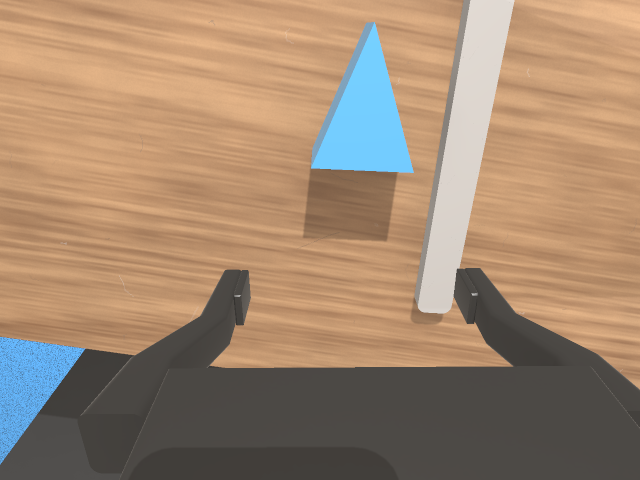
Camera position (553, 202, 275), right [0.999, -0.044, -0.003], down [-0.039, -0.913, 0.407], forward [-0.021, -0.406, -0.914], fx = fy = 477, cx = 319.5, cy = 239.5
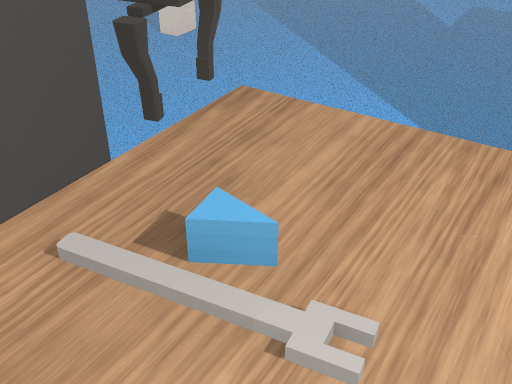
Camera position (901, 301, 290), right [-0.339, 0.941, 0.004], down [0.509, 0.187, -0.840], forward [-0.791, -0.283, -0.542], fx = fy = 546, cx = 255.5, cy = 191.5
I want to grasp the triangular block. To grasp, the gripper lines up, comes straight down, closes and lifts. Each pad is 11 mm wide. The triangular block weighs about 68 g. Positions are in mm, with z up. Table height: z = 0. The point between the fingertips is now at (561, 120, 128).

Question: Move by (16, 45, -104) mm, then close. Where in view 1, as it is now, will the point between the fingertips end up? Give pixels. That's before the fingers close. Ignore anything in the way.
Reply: (370, 105)

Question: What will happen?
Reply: It's held firmly, and lifts cleanly.
